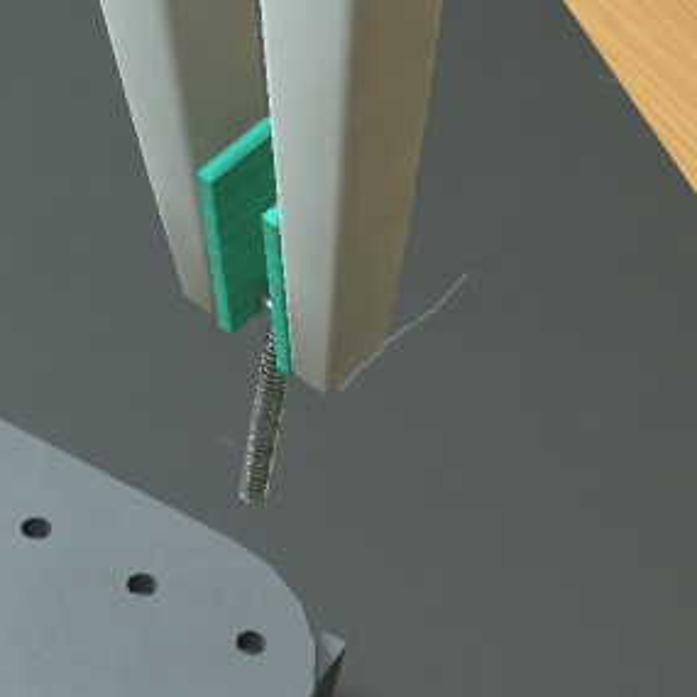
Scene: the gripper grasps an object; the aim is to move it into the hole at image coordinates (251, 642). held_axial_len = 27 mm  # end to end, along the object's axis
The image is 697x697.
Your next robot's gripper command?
Move the object 2.8 mm to the right and 6.7 mm nearer to the camera. Then guide it straight in.
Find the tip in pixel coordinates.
(252, 494)
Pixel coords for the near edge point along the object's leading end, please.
(250, 504)
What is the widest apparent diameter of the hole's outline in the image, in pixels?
31 px
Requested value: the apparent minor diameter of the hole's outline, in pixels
24 px
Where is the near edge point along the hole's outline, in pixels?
(249, 654)
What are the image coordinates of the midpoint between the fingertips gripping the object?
(285, 325)
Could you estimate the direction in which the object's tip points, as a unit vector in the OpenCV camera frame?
[-0.18, 0.67, 0.72]
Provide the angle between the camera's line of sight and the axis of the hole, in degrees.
39°
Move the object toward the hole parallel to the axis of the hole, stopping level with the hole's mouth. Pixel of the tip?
(234, 592)
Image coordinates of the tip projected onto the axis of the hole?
(270, 545)
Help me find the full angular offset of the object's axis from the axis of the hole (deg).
0°
